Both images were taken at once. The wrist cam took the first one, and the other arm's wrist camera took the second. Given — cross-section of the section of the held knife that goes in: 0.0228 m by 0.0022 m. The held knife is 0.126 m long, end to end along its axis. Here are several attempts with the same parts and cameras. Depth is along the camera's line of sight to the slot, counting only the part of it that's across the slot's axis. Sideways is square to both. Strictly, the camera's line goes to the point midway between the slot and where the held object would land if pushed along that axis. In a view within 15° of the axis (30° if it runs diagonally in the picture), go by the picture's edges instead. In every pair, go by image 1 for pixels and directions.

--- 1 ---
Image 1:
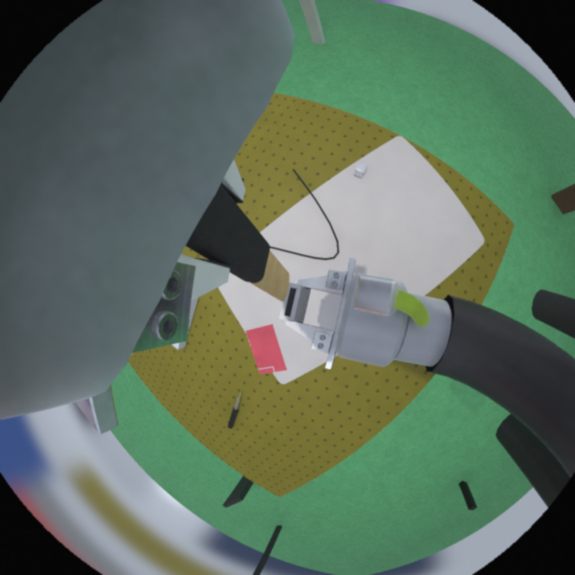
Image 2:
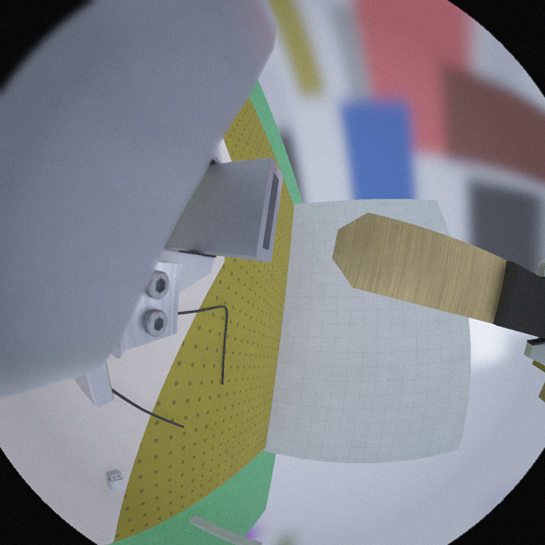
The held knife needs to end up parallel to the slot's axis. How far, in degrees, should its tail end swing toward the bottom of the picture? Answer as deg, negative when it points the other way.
6
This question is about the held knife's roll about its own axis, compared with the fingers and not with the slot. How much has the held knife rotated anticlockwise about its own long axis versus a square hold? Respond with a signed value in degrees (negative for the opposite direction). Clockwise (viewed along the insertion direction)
0
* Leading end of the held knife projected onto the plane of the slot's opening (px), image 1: (294, 292)

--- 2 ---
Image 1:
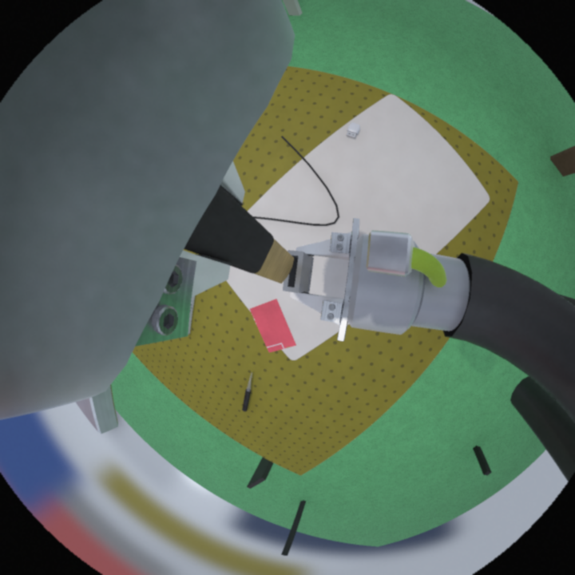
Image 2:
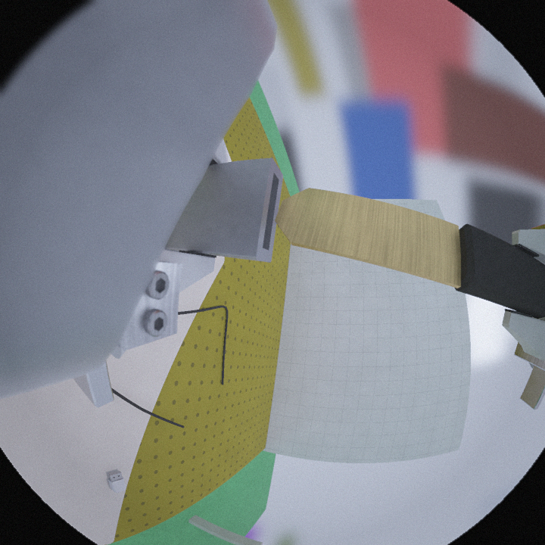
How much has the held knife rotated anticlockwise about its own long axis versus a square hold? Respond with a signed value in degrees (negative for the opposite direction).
-18
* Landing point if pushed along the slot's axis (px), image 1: (289, 271)

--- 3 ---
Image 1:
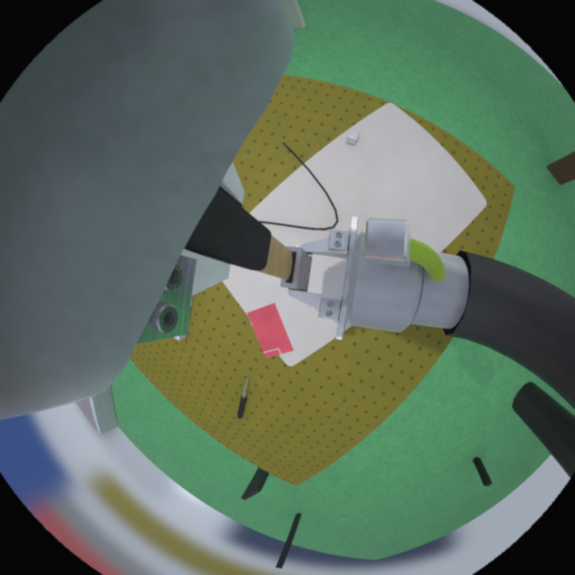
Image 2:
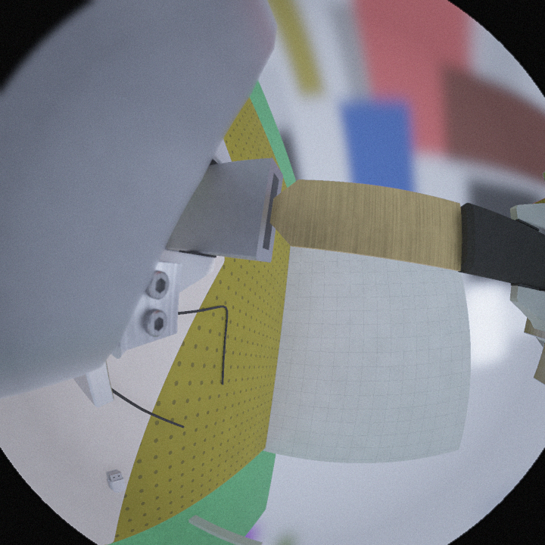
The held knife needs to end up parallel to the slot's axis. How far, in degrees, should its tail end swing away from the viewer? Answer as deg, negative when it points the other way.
0
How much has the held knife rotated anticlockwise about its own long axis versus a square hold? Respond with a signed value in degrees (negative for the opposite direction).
0
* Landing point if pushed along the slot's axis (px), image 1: (291, 267)

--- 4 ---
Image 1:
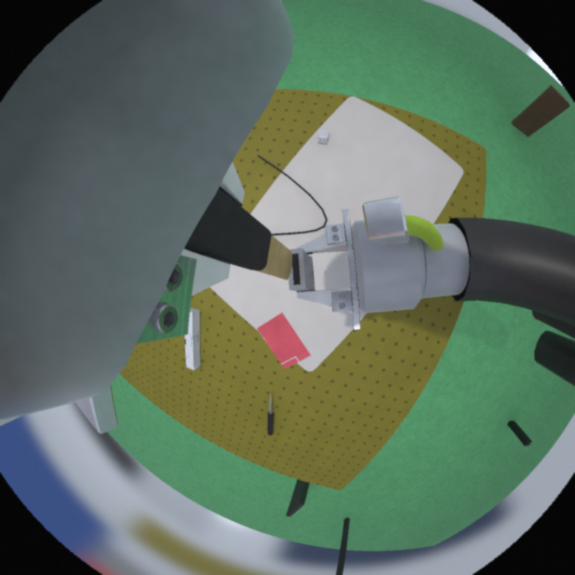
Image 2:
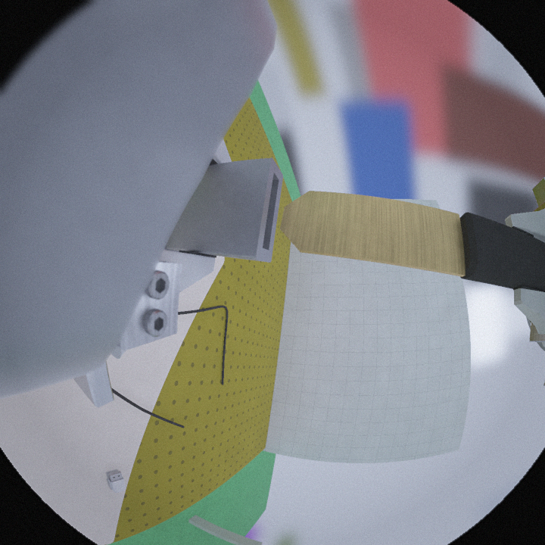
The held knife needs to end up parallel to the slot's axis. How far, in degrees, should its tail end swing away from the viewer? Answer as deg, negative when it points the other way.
0
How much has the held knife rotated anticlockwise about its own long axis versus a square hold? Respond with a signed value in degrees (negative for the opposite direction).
0
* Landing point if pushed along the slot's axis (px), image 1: (292, 267)

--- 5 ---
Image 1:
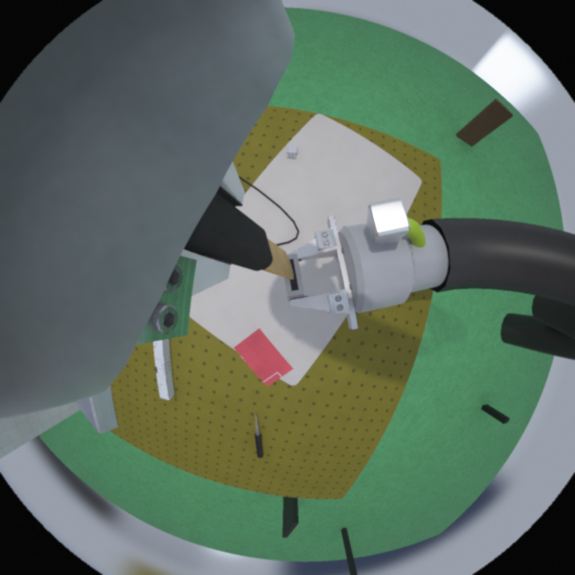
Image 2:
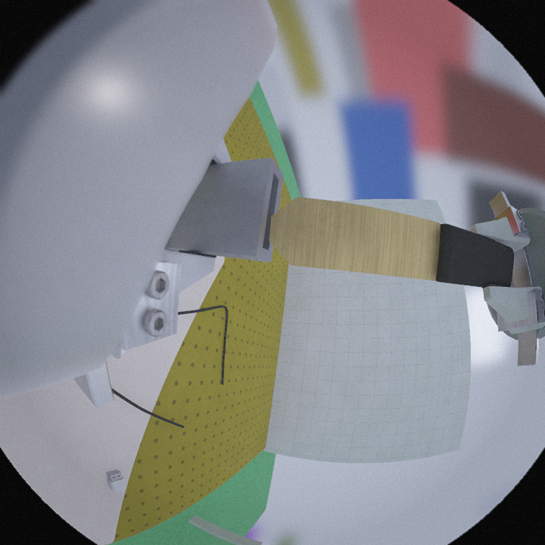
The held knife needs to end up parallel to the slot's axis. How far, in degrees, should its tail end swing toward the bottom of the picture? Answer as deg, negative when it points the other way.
-5
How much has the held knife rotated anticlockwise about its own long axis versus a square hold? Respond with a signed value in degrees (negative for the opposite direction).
25
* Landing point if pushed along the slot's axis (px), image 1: (291, 267)

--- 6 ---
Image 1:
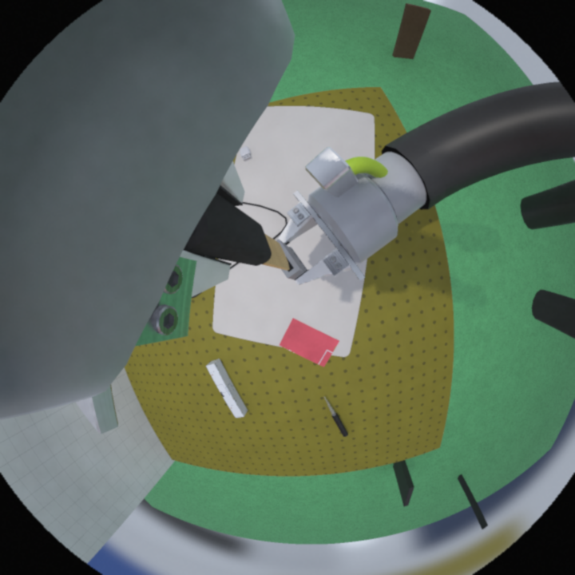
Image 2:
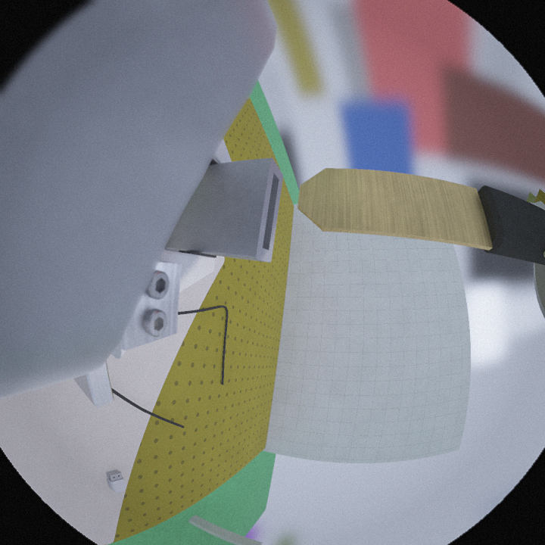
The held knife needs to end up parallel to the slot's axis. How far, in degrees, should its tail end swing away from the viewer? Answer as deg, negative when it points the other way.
3
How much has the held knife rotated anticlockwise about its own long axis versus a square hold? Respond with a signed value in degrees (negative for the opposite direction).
29
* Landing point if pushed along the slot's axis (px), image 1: (288, 259)
